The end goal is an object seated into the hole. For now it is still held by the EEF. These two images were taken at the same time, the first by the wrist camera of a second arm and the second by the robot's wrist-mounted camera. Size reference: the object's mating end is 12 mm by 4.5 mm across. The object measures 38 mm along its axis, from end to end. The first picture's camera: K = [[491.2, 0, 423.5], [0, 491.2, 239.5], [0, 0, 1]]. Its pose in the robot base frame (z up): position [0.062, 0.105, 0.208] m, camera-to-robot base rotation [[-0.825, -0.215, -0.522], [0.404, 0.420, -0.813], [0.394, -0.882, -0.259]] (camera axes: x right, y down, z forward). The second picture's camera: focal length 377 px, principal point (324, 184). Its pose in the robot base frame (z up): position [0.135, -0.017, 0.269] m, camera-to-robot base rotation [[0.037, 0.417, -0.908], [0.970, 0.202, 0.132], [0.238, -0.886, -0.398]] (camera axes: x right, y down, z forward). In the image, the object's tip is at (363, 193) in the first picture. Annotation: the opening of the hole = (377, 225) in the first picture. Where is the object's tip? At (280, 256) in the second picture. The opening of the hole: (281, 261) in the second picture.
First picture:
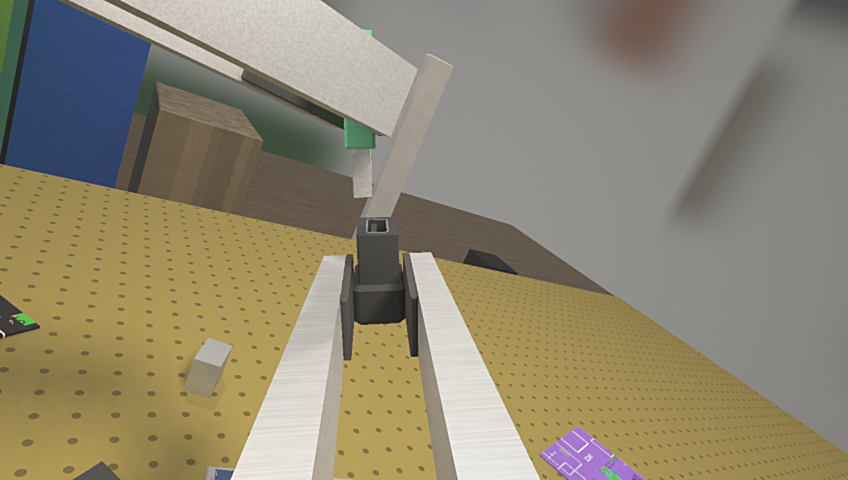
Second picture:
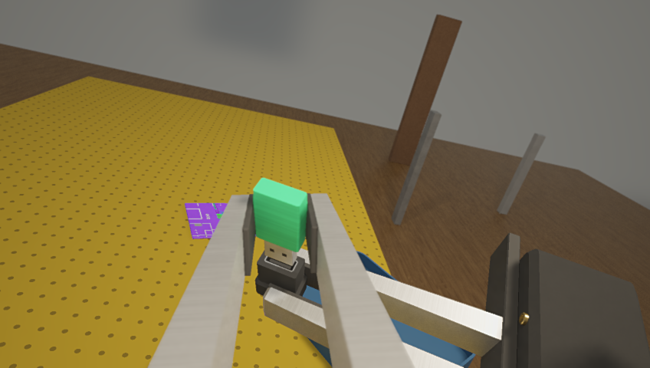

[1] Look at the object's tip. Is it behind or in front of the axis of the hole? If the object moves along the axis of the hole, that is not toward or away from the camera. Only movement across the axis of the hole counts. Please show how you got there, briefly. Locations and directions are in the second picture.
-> The second picture: tip at (280, 256), hole at (281, 261)
The first picture: tip at (363, 193), hole at (377, 225)
Let g be the gap along the axis, d the offset away from the second picture's camera, and s the offset to the right in the second picture
s ≈ -0.1 mm
In the second picture it looks 1.8 mm out along the axis: 0.54 g + 0.84 d = 1.8
In the first picture it looks 8.3 mm out along the axis: 0.96 g + 0.12 d - 0.24 s = 8.3
Solving: g = 9.1 mm, d = -3.7 mm
Answer: In front
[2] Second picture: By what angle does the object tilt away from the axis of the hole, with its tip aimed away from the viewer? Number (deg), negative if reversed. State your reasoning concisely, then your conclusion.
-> Tip at (280, 256)
30 mm back along its center line: (280, 206)
If it were straight, that would be at (280, 206)
The difference has a component of 0.1 px toward the viewer
At about 2.25 px/mm, that's 0.1 / 2.25 = 0.0 mm
Its rear end leans asin(0.0 / 30) = 0° that way
Answer: 0
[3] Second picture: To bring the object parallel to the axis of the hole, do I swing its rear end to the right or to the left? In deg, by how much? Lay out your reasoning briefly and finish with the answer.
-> Tip at (280, 256)
30 mm back along its center line: (280, 206)
If it were straight, that would be at (280, 206)
The difference has a component of 0.1 px to the right
At about 2.98 px/mm, that's 0.1 / 2.98 = 0.0 mm
Its rear end leans asin(0.0 / 30) = 0° that way
Answer: 0°
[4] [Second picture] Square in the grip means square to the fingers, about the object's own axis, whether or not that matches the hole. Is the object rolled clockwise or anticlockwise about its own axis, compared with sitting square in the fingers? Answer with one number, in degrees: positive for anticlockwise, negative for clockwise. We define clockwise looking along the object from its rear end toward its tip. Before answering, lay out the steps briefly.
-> Across its tip, its midline runs from (267, 251) to (294, 261)
Square in the fingers, that would run from (265, 256) to (296, 255)
So it's rolled about 27° clockwise
Answer: -27
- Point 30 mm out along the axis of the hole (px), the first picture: (373, 107)
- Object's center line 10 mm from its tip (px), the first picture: (361, 153)
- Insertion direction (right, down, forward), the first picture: [0.00, 0.96, 0.29]
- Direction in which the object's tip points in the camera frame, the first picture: [0.00, 0.96, 0.30]
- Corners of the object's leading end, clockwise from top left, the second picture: (269, 246), (297, 257), (292, 266), (264, 255)
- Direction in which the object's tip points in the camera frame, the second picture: [-0.08, 0.69, 0.72]
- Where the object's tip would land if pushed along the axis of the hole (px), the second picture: (281, 268)
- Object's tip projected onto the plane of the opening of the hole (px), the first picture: (364, 227)
